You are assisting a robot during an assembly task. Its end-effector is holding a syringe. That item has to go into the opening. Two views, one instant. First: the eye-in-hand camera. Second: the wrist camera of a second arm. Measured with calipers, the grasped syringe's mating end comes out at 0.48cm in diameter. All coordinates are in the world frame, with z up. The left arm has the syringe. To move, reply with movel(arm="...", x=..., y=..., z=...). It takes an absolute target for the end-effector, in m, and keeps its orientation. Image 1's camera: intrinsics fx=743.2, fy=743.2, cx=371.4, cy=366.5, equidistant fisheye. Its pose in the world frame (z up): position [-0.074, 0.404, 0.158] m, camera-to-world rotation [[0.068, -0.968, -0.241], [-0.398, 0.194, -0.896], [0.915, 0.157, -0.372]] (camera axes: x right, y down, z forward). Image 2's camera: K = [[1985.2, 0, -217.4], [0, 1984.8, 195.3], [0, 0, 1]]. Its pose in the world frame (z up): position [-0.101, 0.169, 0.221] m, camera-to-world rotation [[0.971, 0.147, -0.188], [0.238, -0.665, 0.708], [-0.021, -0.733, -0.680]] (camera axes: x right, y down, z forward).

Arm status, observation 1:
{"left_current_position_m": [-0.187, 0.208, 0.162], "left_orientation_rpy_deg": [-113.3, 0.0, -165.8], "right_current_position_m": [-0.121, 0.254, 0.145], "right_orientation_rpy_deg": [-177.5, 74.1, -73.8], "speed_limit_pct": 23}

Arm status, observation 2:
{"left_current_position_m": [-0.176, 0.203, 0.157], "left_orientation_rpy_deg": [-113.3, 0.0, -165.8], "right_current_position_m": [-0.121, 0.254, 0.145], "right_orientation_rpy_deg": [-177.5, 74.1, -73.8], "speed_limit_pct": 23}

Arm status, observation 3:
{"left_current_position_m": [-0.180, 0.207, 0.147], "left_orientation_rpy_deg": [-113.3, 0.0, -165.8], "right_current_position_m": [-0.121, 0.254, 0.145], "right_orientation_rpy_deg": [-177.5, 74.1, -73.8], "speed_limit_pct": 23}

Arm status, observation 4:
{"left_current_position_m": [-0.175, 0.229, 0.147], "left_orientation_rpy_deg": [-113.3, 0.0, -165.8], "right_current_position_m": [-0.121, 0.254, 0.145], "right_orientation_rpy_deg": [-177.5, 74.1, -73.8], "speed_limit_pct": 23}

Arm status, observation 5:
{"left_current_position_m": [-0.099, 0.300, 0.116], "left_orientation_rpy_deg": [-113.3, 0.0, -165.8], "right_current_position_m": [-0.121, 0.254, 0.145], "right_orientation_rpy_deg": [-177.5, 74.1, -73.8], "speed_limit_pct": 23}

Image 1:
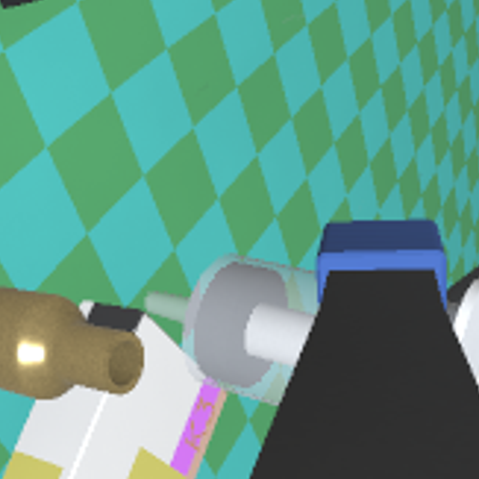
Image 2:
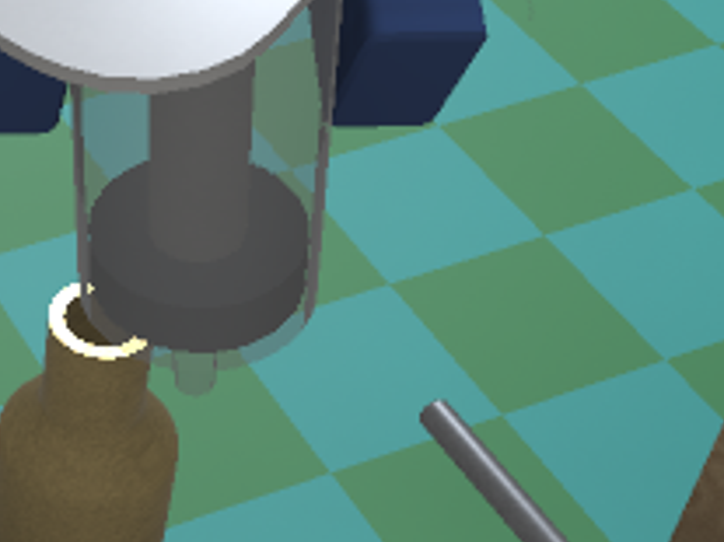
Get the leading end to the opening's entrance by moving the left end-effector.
movel(arm="left", x=-0.109, y=0.307, z=0.116)
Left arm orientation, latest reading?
[-113.3, 0.0, -165.8]
